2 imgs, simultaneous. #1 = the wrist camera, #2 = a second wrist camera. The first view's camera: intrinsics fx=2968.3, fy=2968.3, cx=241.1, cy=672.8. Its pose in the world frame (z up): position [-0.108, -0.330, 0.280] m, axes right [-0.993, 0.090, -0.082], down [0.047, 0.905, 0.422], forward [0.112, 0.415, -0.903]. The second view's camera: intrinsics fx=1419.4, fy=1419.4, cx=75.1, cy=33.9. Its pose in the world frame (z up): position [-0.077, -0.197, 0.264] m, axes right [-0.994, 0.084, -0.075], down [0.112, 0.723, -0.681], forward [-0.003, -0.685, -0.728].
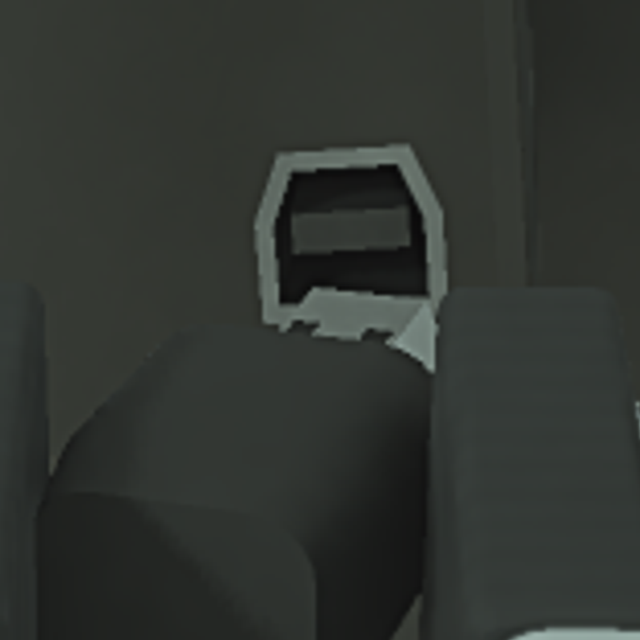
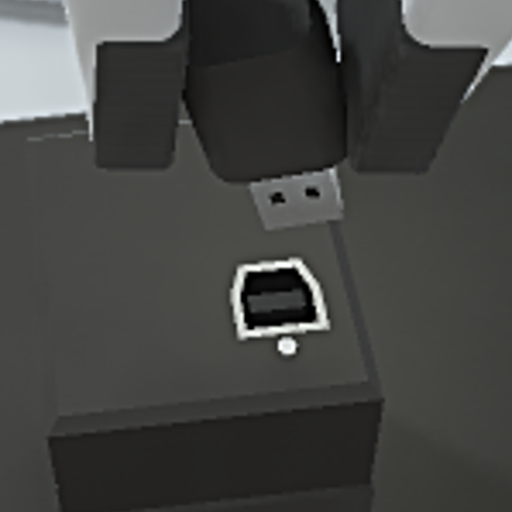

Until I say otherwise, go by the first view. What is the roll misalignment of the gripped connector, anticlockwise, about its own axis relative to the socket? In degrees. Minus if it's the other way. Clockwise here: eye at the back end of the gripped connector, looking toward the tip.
-6

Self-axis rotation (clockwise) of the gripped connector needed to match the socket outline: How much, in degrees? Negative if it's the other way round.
-6

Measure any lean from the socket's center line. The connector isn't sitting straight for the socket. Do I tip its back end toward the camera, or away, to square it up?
Toward

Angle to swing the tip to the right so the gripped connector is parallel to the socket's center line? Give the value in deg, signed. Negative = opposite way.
-13

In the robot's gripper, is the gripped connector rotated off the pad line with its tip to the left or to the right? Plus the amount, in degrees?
right, 18°

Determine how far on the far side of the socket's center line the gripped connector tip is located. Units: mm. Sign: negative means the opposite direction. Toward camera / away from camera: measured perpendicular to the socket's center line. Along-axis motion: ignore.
0.2
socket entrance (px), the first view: (349, 234)
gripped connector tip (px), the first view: (370, 363)
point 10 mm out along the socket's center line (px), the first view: (340, 291)
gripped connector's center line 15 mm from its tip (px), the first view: (278, 482)
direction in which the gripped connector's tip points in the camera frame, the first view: [0.30, -0.44, 0.85]
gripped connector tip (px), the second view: (301, 195)
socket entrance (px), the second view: (276, 297)
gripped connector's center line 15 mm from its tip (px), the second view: (273, 111)
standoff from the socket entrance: 19.9 mm
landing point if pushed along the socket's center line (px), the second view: (294, 300)
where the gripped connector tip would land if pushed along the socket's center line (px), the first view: (385, 243)

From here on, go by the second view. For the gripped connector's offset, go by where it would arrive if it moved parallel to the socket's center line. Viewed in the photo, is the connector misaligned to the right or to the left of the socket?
Right

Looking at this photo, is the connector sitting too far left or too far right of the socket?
It's sitting too far right.
